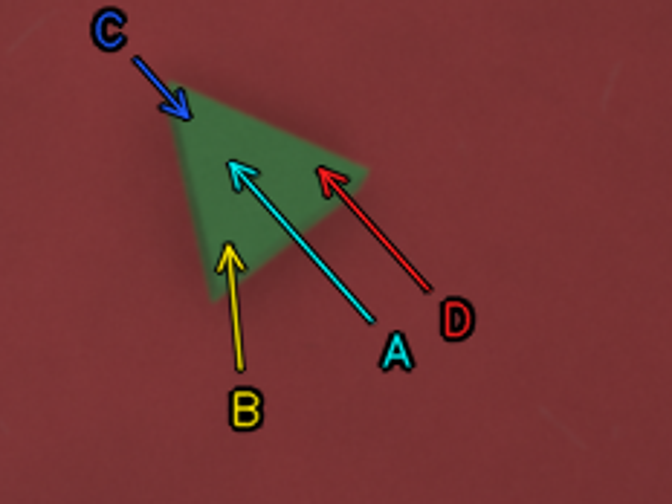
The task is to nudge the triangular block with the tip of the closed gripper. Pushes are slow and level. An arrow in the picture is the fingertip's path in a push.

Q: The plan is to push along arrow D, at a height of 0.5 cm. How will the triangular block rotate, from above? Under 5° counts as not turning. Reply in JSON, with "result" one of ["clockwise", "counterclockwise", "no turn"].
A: {"result": "counterclockwise"}
